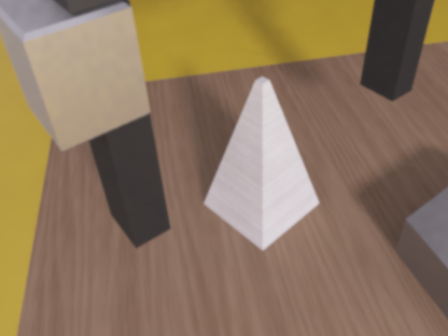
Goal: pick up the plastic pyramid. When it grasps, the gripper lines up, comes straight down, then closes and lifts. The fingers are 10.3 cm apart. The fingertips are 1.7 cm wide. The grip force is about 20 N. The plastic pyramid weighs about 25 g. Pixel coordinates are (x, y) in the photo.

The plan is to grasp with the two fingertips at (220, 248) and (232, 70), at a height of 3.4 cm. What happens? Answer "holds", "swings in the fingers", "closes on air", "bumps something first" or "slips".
slips
